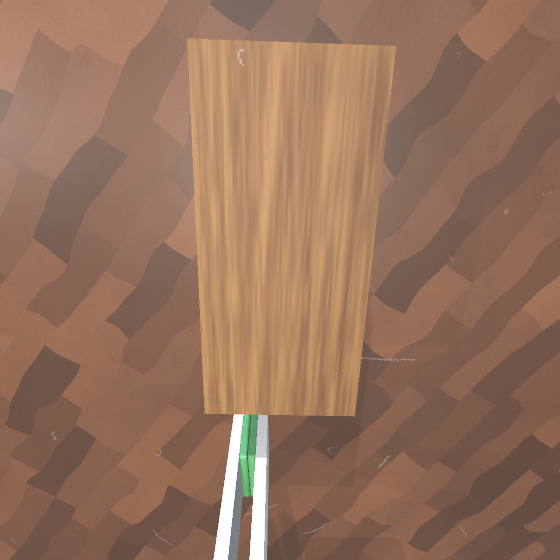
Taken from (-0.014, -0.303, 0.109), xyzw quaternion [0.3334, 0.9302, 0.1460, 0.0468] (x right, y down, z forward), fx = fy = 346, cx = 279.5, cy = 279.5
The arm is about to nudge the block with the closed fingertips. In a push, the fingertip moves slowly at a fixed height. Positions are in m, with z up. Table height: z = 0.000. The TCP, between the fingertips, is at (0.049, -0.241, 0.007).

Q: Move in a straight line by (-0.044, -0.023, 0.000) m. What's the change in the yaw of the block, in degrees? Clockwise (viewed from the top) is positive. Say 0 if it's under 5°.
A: -9
